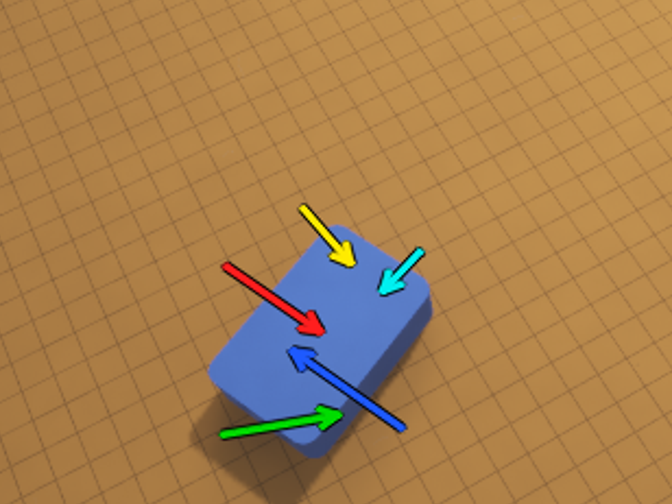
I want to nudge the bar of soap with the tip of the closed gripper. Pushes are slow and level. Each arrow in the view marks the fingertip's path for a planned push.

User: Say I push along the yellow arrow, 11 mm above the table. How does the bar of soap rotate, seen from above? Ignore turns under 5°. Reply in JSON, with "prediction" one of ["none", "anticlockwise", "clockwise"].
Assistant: {"prediction": "clockwise"}
